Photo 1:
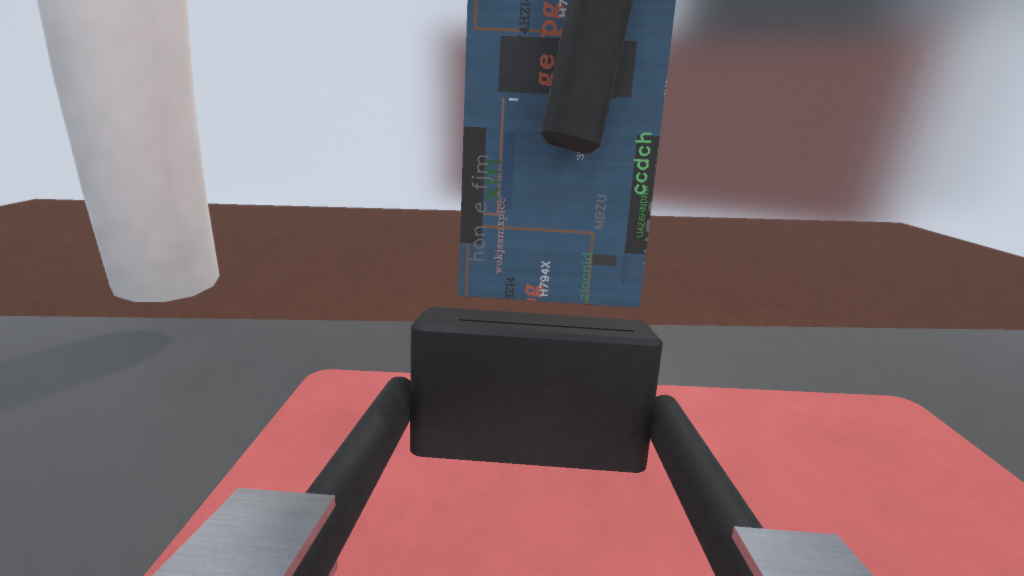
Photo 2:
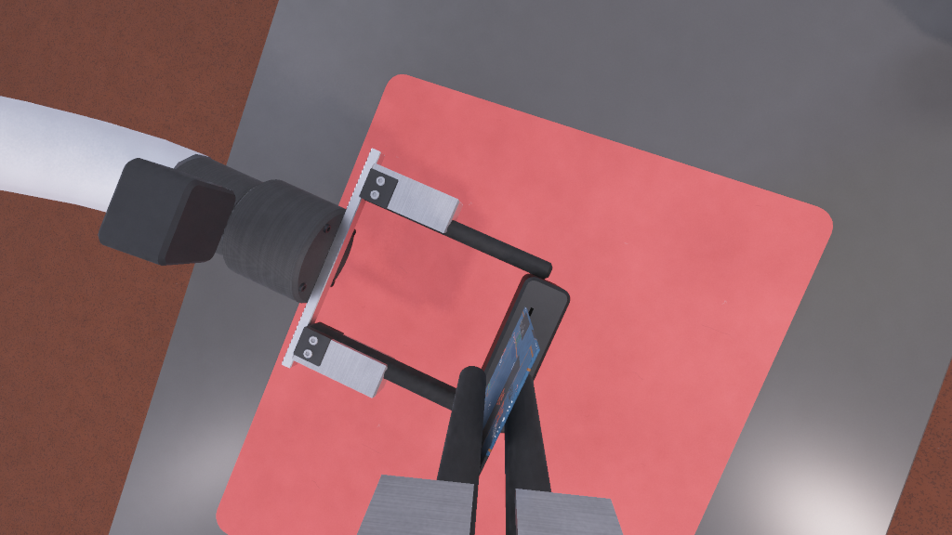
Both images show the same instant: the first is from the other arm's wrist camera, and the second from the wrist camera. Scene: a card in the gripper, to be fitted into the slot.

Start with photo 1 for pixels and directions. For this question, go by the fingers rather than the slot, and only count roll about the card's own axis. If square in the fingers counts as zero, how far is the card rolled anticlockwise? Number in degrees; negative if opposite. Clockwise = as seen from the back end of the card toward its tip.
-20
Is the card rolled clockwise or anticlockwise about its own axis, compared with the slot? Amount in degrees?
Clockwise, 1 degree
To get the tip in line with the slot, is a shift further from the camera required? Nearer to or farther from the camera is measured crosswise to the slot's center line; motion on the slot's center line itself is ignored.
Yes
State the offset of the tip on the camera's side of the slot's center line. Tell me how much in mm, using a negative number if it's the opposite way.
4.2
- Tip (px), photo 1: (548, 301)
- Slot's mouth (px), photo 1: (545, 325)
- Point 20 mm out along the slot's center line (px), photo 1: (550, 262)
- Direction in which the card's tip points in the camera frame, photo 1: [-0.05, 0.98, 0.21]
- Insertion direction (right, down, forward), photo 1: [-0.05, 0.98, 0.21]
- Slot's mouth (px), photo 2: (509, 359)
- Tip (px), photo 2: (500, 360)
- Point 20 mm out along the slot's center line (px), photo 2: (508, 370)
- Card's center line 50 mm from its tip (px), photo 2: (497, 396)
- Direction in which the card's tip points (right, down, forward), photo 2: [0.08, -0.03, 1.00]
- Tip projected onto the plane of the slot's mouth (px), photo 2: (501, 355)
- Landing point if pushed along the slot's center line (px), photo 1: (545, 329)
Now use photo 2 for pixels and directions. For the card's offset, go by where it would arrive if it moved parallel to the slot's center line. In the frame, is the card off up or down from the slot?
up
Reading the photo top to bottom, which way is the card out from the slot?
Toward the top
